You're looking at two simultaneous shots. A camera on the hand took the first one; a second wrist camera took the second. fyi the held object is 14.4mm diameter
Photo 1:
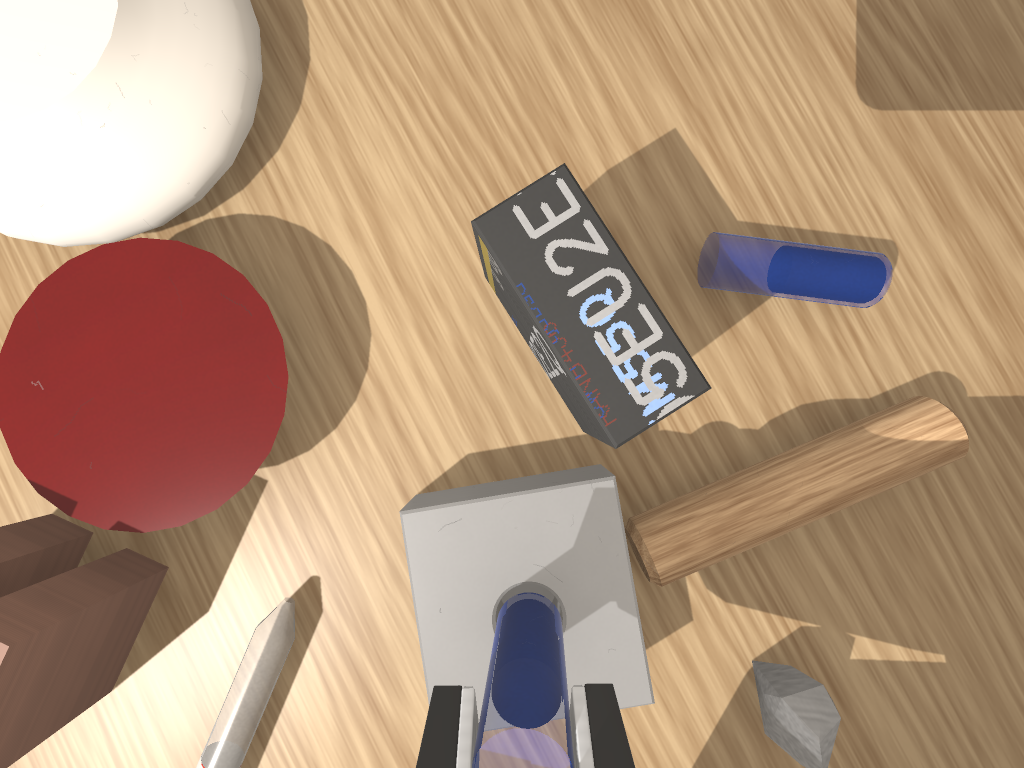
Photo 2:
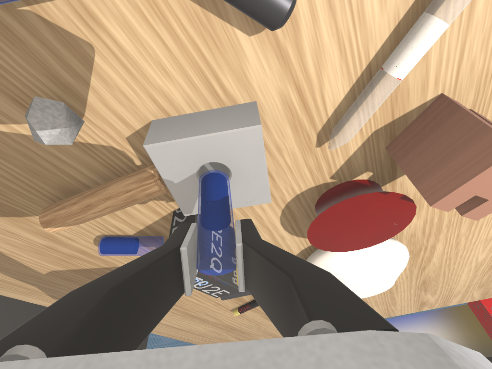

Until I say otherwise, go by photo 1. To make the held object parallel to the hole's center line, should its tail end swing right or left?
right
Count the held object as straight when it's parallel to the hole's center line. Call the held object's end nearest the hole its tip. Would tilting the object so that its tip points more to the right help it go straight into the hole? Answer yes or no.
no
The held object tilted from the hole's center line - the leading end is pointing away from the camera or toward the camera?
toward
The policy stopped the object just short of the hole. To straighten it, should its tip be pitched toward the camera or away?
Its tip should be pitched away from the camera.
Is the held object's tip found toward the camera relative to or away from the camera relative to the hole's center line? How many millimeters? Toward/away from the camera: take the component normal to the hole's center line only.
toward, 1 mm
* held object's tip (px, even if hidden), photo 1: (529, 622)
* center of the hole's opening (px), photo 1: (529, 619)
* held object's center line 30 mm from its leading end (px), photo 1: (525, 714)
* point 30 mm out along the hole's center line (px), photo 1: (534, 699)
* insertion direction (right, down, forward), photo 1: [0.01, 0.05, 1.00]
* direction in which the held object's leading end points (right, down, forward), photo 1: [0.06, 0.01, 1.00]
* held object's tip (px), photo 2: (214, 180)
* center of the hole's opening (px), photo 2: (214, 175)
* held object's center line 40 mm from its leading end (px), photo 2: (217, 256)
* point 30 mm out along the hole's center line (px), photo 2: (212, 228)
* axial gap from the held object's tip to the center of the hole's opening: 3 mm
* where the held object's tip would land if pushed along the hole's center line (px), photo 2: (214, 176)
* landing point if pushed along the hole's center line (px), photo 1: (529, 617)
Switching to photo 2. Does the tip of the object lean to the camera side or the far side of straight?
It leans to the far side, by 2.7°.
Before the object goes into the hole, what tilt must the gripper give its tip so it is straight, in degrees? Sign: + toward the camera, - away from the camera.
+2.7°
